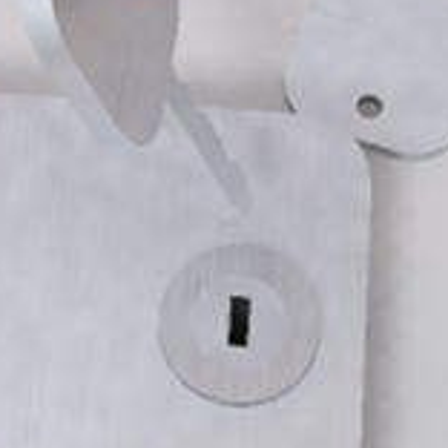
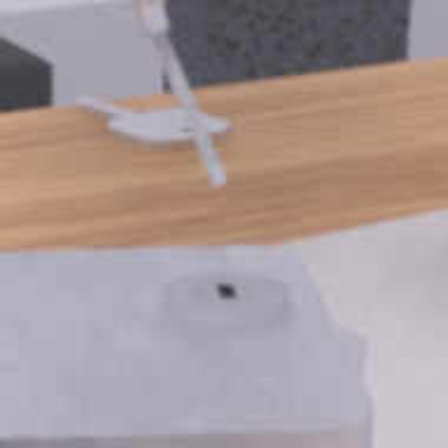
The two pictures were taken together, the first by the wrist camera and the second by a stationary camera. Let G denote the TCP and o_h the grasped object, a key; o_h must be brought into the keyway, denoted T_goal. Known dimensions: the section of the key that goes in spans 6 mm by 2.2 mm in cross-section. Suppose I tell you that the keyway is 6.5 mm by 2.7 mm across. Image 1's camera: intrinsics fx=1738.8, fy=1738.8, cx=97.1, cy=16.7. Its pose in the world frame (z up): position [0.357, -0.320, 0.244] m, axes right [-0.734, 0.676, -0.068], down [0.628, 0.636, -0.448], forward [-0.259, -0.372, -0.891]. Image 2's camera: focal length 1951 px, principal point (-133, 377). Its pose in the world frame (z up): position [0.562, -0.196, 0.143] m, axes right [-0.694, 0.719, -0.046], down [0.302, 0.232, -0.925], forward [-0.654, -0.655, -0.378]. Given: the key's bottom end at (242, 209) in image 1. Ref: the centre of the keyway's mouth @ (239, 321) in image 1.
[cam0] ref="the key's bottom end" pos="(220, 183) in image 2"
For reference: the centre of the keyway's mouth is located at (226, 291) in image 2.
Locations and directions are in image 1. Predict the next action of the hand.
Tilt the key's back end 21° right and 16° towards the camera, pivoting on its bottom. Shift the key 9 mm towards the camera. Then guide it straight in.
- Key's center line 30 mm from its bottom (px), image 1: (143, 52)
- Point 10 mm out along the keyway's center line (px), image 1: (239, 296)
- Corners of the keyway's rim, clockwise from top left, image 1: (230, 295), (251, 297), (248, 348), (226, 346)
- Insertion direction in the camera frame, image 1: [0.07, 0.45, 0.89]
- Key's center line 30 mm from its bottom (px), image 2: (148, 12)
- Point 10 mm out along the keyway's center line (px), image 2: (228, 232)
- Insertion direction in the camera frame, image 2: [0.05, 0.92, 0.38]
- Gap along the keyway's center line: 15 mm
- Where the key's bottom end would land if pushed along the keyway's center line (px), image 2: (218, 272)
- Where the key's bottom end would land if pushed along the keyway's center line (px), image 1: (242, 252)
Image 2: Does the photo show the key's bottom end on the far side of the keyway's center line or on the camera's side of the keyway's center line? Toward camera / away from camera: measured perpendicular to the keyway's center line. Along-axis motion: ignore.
Far side
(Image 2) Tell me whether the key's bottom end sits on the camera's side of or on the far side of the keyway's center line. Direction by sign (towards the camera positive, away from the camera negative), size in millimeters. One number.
-9
